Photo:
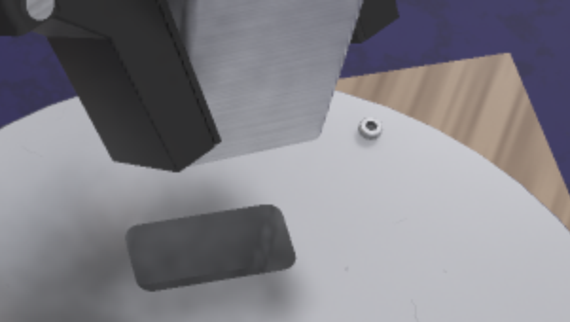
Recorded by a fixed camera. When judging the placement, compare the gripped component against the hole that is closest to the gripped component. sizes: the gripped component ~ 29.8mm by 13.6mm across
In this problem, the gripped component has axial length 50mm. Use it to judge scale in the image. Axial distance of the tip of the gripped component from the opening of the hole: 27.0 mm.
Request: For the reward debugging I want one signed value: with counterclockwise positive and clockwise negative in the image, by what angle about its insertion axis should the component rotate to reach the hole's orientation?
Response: -3°
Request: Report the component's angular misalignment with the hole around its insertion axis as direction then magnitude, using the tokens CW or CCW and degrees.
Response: CCW 3
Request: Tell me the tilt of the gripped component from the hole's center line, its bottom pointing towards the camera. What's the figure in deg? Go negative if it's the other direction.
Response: -1
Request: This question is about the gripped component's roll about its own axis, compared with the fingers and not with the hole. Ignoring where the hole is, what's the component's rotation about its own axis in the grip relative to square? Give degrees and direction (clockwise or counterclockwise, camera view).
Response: 25° clockwise
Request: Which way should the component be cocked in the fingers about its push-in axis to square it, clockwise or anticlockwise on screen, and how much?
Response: anticlockwise, 25°
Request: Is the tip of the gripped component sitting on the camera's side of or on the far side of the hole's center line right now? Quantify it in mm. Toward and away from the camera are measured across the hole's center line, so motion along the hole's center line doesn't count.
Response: far side, 7.9 mm
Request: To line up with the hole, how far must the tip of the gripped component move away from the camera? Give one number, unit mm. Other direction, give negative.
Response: -7.9
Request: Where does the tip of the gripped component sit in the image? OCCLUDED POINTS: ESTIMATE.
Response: [231, 126]
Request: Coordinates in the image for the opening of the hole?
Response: [210, 247]
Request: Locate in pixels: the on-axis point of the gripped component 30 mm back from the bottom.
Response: [257, 10]
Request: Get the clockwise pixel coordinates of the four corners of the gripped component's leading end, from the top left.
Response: [145, 115], [296, 84], [318, 138], [164, 170]
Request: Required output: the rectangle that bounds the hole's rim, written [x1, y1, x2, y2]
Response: [122, 201, 299, 293]
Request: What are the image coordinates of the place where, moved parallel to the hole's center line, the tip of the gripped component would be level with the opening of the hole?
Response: [214, 213]
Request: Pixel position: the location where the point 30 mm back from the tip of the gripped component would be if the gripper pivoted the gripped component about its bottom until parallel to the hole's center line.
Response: [256, 8]
